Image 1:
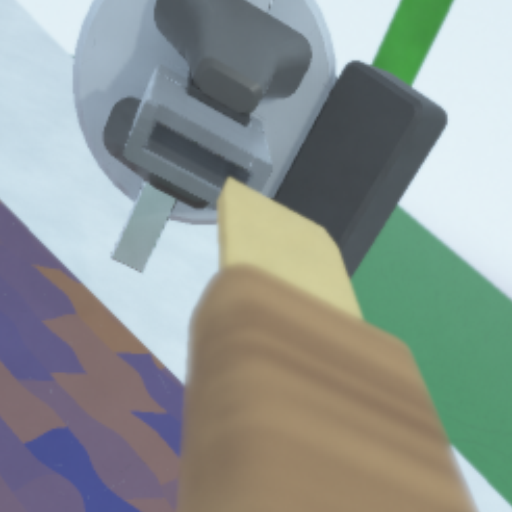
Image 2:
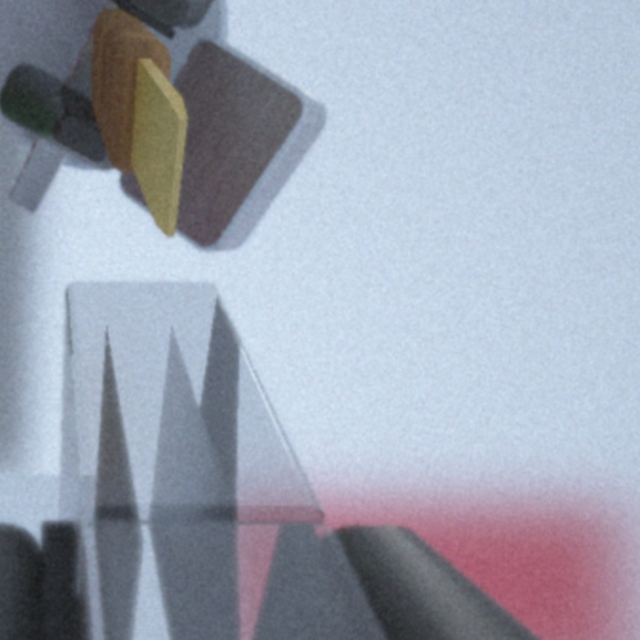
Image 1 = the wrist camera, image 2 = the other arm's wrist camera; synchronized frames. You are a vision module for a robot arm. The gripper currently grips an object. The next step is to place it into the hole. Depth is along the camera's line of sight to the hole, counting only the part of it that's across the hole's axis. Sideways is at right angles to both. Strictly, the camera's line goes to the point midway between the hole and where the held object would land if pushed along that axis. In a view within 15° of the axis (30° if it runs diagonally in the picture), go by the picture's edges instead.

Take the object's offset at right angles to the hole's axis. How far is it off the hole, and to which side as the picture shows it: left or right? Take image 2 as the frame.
13 mm to the right
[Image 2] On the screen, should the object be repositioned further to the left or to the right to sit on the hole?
It should be repositioned further to the left.
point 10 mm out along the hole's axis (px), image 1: (197,175)
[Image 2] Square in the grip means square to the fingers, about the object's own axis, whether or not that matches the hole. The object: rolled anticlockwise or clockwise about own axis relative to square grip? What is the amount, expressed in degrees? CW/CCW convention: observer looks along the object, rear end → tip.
28° clockwise
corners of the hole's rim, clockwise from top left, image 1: (155,122), (251,174), (238,198), (144,148)
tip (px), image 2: (176,180)
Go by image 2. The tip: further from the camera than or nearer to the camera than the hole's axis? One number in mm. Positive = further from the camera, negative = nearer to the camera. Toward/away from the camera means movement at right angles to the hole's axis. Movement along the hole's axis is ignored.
-3
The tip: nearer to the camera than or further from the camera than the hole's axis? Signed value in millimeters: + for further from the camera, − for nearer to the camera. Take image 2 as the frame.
-3
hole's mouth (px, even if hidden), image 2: (128,428)
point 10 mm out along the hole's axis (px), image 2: (118,373)
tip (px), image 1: (275,206)
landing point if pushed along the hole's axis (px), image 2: (265,352)
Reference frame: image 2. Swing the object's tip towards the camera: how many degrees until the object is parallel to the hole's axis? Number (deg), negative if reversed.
0
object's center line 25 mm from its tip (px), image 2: (153,137)
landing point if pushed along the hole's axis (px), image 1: (258,128)
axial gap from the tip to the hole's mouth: 49 mm
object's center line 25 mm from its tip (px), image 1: (287,269)
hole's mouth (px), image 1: (198,161)
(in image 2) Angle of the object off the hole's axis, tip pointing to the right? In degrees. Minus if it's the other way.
0
